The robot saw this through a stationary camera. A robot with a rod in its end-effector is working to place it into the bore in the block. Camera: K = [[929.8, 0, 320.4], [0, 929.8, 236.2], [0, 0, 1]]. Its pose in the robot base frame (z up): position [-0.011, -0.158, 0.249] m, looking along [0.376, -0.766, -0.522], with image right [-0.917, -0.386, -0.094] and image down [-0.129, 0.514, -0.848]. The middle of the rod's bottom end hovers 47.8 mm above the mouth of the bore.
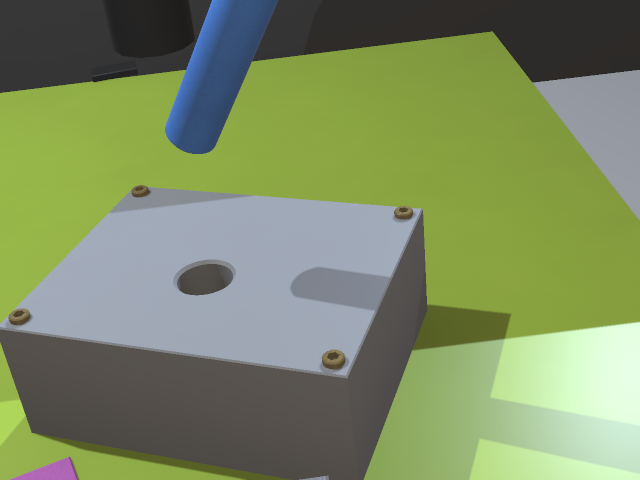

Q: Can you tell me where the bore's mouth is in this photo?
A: [204, 276]

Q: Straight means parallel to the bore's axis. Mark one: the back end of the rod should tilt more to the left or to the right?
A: left

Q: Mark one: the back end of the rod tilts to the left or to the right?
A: right

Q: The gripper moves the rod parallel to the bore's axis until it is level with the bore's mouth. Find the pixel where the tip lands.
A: [214, 271]

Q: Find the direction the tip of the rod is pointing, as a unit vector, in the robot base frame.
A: [0.52, -0.04, -0.85]

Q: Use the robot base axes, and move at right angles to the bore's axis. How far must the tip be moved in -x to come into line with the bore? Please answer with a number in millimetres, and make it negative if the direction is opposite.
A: -1.6

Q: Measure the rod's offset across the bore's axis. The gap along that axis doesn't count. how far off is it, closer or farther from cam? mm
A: farther, 2.2 mm

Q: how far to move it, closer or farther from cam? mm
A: closer, 2.2 mm

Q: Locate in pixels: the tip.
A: [189, 138]

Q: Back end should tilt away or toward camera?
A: away

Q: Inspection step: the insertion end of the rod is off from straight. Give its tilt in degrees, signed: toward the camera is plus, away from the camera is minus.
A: -21.0°

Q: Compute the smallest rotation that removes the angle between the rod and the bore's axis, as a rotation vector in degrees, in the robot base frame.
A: [2, 31, 0]

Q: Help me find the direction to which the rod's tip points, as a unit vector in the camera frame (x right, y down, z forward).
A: [-0.38, 0.64, 0.67]

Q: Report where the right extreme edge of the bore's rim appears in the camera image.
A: [232, 271]

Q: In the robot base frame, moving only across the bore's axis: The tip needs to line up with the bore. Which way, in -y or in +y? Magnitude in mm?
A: 3.7 mm +y
